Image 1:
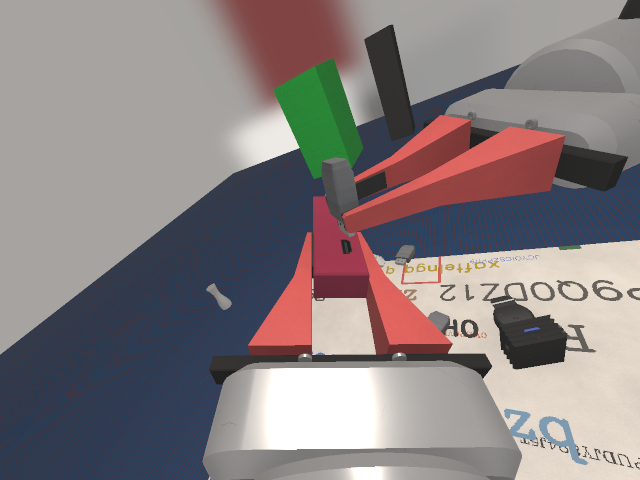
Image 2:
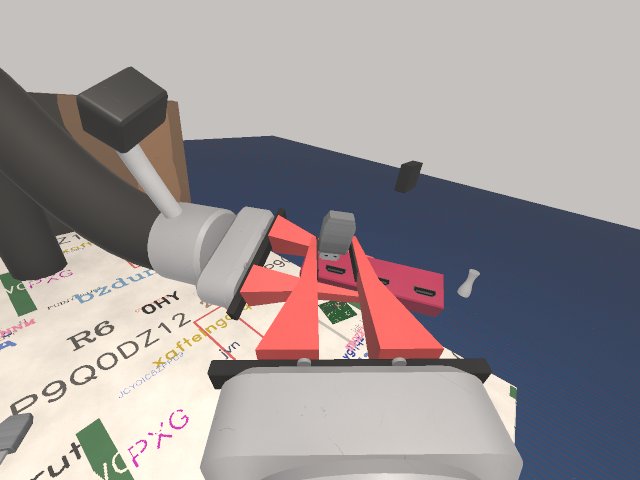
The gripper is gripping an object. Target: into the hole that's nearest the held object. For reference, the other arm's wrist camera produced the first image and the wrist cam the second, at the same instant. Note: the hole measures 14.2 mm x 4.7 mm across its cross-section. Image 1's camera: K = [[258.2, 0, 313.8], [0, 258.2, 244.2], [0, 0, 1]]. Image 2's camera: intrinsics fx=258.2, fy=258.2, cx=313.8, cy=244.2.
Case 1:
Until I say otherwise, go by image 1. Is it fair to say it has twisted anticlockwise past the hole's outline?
Yes
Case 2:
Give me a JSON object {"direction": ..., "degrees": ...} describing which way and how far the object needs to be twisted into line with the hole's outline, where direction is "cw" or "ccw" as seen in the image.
{"direction": "cw", "degrees": 16}
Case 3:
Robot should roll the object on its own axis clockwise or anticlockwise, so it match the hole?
clockwise
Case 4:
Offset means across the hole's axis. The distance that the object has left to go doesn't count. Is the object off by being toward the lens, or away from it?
Toward the lens, 5.6 mm.
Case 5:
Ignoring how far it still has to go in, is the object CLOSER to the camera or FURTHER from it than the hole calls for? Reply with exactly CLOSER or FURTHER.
CLOSER
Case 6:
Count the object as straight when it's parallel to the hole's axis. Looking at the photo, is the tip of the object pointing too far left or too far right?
It's pointing too far right.
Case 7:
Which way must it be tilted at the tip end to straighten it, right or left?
left
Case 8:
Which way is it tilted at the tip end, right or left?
right
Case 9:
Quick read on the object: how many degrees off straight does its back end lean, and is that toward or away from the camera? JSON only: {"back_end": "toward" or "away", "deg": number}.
{"back_end": "away", "deg": 4}
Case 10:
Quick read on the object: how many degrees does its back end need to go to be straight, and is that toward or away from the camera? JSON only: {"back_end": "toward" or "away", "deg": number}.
{"back_end": "toward", "deg": 4}
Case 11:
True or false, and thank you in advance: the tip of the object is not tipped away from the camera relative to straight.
True
